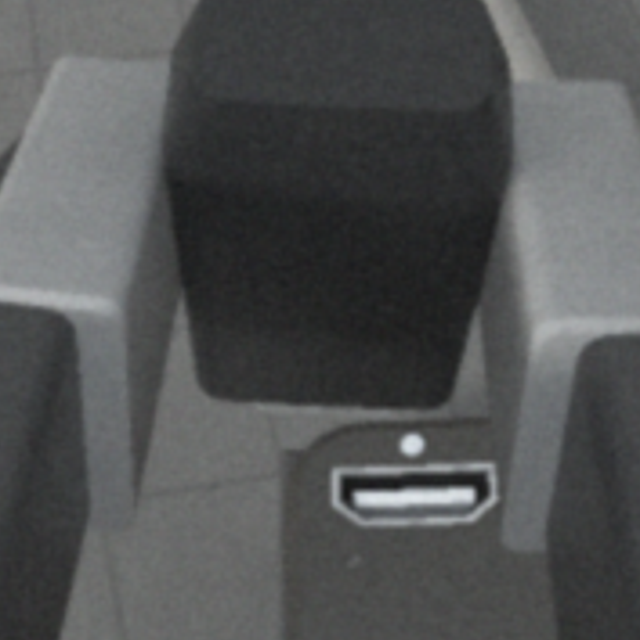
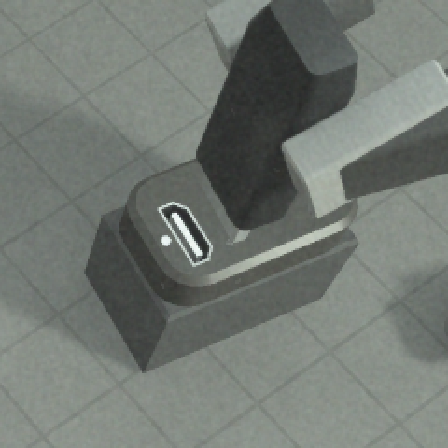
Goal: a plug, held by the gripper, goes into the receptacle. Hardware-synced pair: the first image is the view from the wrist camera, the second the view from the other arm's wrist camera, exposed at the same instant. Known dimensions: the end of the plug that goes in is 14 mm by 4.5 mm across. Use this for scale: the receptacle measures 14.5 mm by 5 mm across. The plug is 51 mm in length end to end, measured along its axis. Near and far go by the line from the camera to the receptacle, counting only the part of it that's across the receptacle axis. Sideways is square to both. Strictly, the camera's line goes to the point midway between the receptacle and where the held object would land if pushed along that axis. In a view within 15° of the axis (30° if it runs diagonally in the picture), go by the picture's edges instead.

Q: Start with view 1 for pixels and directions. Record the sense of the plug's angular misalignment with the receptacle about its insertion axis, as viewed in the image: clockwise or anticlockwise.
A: clockwise

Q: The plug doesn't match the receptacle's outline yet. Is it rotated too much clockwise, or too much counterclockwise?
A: It's rotated too much clockwise.

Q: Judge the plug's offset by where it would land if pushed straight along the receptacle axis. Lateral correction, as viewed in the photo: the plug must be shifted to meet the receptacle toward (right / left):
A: Right

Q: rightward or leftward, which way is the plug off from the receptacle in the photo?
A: leftward

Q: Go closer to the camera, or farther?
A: Closer.
